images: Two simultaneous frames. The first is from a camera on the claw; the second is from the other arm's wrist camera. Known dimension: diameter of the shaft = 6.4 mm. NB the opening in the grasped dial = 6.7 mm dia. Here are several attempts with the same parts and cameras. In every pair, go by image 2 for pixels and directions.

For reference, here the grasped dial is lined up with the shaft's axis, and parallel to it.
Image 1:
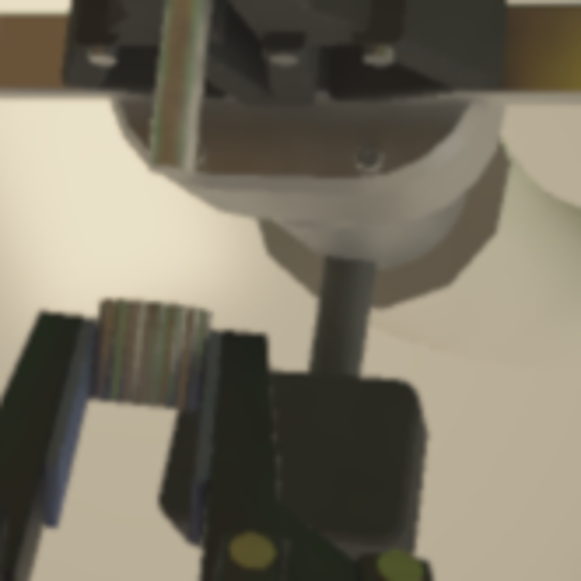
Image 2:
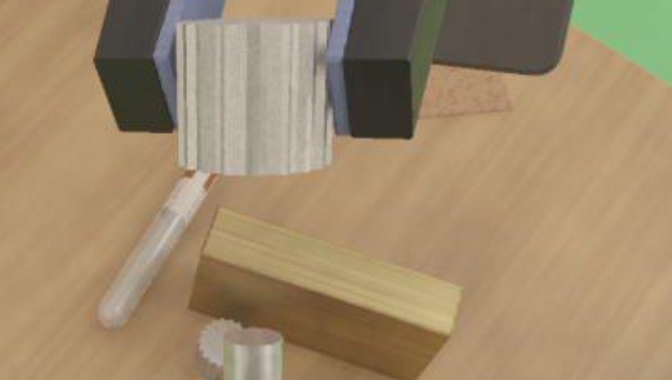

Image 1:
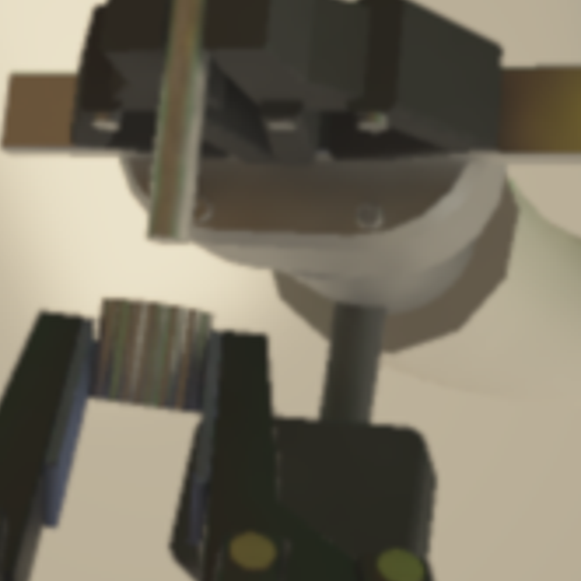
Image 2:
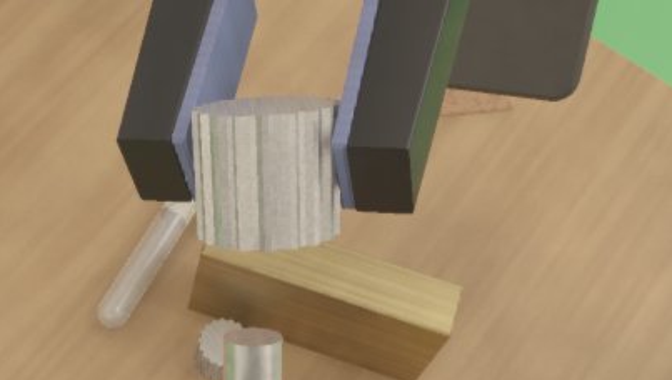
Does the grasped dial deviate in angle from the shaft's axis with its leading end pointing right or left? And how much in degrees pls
Right, 2.3°
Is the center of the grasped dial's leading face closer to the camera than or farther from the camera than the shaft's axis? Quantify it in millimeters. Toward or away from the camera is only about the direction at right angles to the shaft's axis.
Farther, 5.9 mm
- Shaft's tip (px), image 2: [252, 336]
